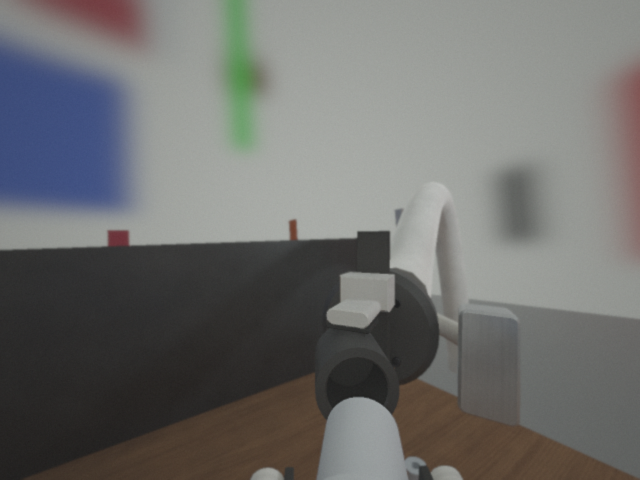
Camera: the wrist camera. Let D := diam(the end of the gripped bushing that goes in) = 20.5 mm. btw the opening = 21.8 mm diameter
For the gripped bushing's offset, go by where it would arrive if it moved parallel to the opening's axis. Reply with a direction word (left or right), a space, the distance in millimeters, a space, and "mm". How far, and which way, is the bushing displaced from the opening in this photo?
left 2.4 mm
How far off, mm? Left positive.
2.4 mm
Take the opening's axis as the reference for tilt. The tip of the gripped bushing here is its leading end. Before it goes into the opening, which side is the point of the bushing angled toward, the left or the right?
It's angled toward the right.
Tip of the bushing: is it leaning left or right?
Right.
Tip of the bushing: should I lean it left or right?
Left.
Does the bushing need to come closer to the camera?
Yes.
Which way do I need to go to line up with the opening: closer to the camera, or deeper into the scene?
Closer to the camera.
